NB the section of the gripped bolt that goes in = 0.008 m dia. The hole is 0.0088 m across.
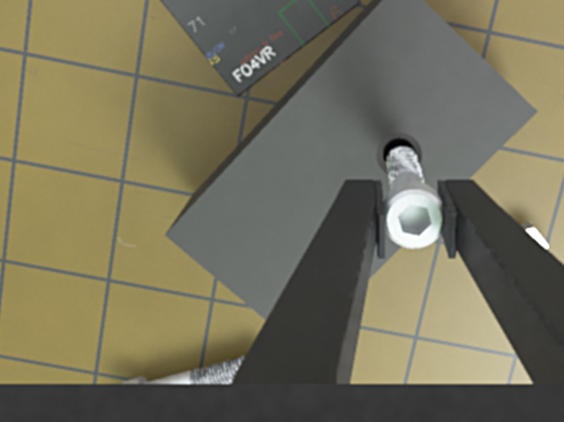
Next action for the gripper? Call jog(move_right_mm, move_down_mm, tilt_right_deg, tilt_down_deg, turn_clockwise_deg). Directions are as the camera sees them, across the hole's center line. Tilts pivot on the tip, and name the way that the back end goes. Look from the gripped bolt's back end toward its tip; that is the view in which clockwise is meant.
jog(-0.4, 0.0, 0, 0, 0)
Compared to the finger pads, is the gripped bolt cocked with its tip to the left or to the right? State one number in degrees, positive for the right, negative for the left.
0
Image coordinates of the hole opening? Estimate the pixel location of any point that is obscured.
(399,155)
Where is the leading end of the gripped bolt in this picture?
(402,161)
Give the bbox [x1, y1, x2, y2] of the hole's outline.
[382, 139, 415, 171]
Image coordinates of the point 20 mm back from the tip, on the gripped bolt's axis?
(406,181)
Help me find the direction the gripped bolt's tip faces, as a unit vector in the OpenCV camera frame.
[0.00, -0.25, 0.97]
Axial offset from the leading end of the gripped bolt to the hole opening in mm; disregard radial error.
Can't tell exactly from nearly end-on: about 0 to 19 mm. A look from the side would help.
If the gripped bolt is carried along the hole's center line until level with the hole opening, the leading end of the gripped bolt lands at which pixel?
(400,155)
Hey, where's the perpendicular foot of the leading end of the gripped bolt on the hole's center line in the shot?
(400,161)
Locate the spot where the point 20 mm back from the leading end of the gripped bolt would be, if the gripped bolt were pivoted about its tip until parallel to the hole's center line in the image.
(406,181)
